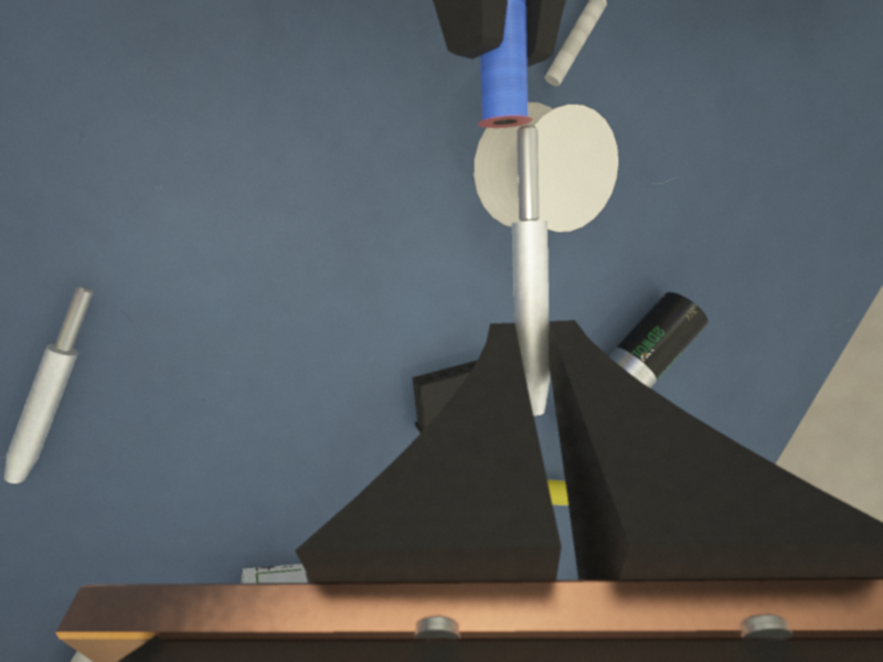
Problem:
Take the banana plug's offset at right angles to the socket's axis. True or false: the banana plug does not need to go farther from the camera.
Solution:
True

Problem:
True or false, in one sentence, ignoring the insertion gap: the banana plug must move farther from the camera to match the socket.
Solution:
False, it must not move farther from the camera.

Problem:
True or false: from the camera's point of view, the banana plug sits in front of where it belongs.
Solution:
False

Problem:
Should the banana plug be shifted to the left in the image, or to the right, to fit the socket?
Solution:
It should be shifted to the left.

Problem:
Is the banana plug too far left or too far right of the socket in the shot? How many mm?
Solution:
Right, 4.1 mm
